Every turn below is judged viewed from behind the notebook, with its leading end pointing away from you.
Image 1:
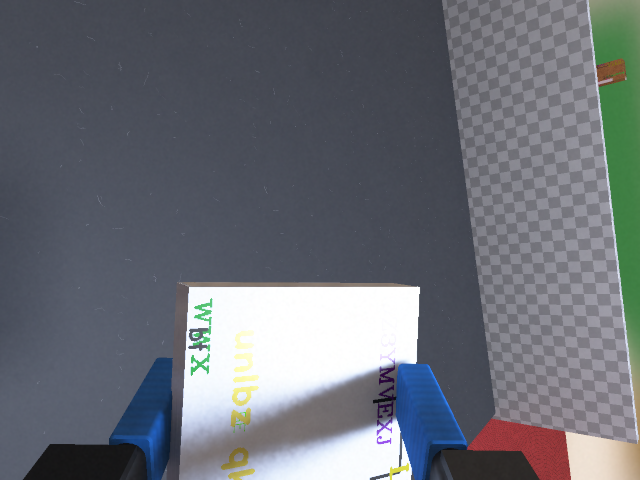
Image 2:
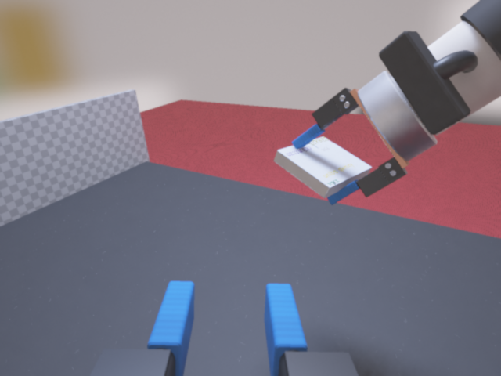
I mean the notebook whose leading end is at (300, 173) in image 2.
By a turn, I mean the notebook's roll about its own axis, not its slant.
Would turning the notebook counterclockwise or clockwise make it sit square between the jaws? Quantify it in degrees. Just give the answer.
counterclockwise, 26°
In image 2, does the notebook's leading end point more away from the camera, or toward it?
toward
